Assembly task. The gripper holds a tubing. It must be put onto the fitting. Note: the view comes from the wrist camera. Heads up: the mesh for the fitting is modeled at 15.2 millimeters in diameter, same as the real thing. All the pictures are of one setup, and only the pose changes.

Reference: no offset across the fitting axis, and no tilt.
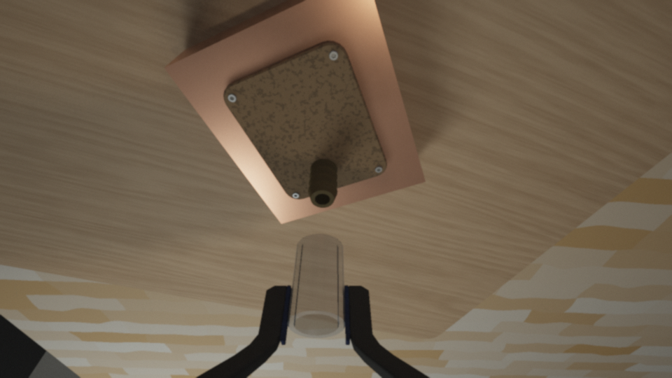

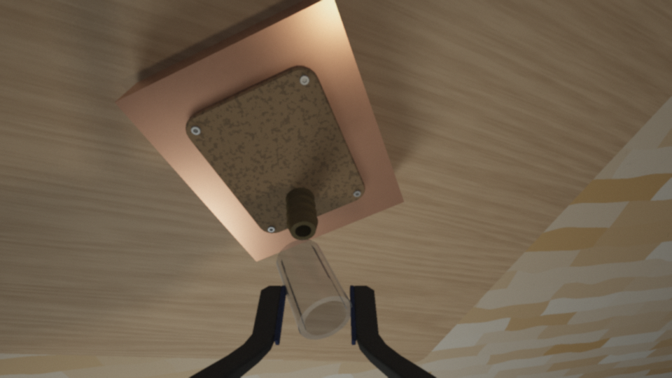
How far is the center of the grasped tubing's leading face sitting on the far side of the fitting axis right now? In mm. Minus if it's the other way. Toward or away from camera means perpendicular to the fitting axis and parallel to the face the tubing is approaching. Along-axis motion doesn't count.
1.3
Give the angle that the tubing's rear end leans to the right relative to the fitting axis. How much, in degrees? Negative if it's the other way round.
13
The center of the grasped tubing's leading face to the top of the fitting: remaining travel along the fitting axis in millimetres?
15.0 mm

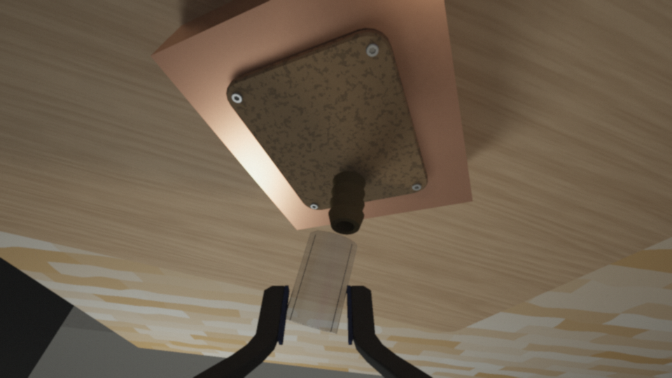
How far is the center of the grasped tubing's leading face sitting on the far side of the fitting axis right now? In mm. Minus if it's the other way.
3.0
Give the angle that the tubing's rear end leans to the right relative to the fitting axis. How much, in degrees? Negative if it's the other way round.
-9
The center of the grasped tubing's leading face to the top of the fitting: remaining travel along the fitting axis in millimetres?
5.1 mm

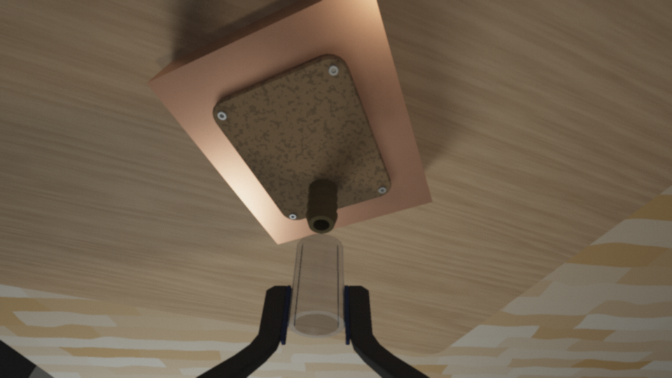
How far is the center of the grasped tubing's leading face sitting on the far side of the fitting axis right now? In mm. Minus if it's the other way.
0.0
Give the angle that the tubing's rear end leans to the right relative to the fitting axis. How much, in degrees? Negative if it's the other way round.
0
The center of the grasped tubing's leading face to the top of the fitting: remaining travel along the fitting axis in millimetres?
13.6 mm

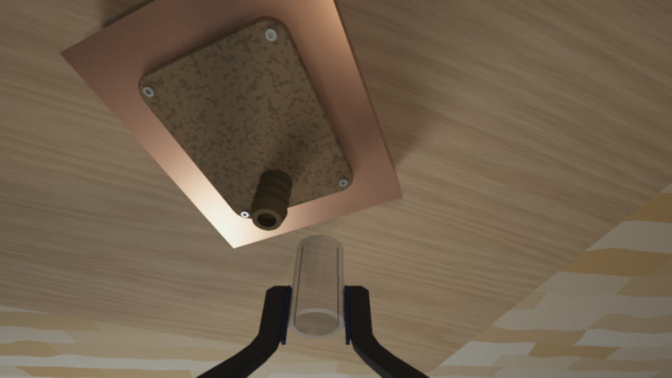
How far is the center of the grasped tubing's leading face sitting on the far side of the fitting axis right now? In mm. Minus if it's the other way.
13.6
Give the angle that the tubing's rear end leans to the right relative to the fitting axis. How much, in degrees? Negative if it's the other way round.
0
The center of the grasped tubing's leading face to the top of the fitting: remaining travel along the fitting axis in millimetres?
0.2 mm

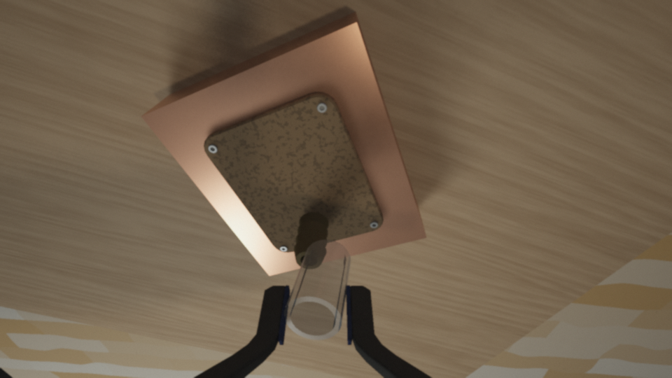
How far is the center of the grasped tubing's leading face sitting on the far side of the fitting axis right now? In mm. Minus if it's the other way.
-5.2
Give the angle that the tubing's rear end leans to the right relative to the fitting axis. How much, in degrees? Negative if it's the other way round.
-7
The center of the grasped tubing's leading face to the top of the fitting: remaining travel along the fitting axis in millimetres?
2.3 mm

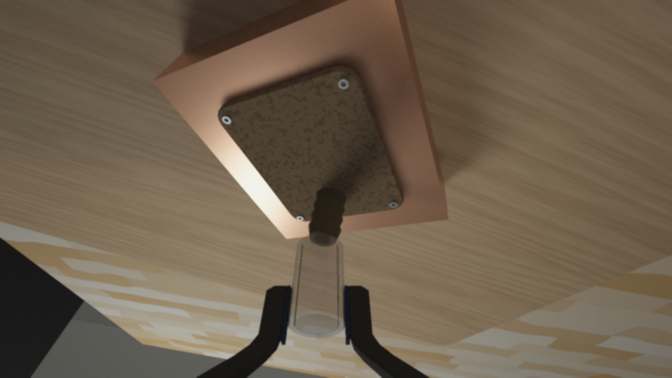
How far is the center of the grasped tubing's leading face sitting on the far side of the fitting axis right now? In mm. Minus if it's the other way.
-1.8
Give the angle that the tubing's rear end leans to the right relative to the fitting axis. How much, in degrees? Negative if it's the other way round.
7
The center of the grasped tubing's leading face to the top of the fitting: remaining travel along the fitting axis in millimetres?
6.1 mm

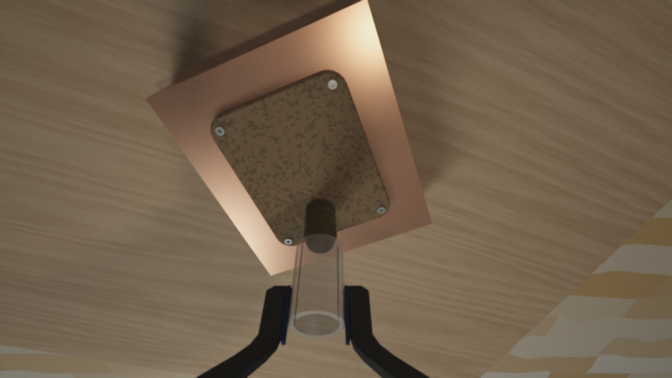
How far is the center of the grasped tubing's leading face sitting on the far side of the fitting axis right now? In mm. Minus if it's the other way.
0.0
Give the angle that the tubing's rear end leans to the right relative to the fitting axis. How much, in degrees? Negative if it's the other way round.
-2
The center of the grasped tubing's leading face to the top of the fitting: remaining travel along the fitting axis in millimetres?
3.4 mm
